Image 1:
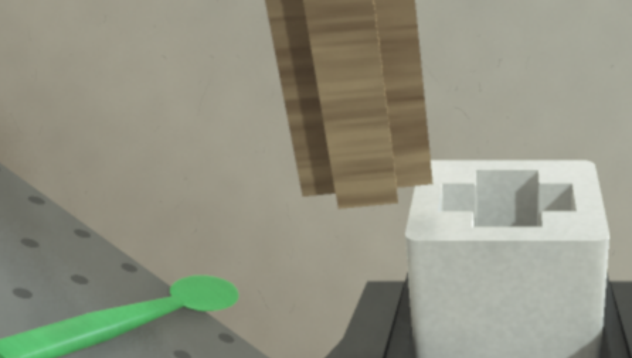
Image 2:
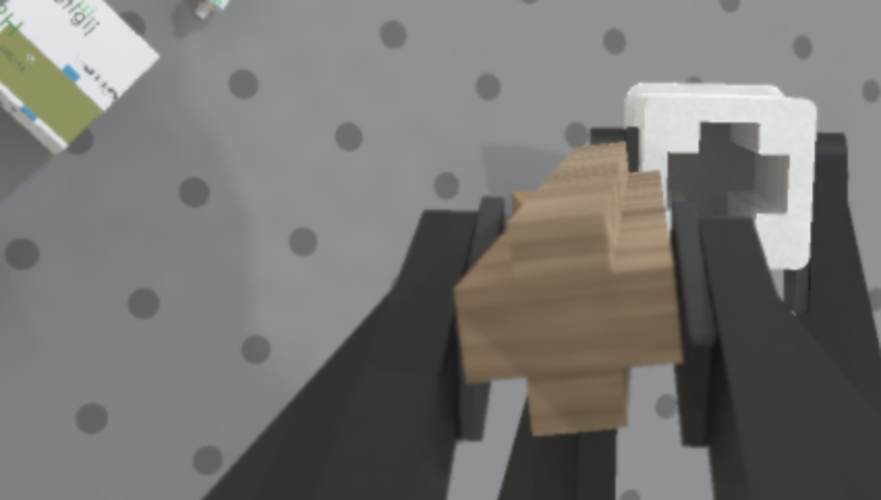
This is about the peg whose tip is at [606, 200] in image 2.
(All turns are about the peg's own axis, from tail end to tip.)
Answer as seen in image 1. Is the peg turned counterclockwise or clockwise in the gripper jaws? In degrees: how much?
Counterclockwise, 8°
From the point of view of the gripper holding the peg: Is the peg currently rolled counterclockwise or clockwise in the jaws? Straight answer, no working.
Counterclockwise
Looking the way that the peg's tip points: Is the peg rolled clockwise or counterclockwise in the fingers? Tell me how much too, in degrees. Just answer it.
Counterclockwise, 8°
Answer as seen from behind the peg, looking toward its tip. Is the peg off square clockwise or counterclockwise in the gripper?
Counterclockwise
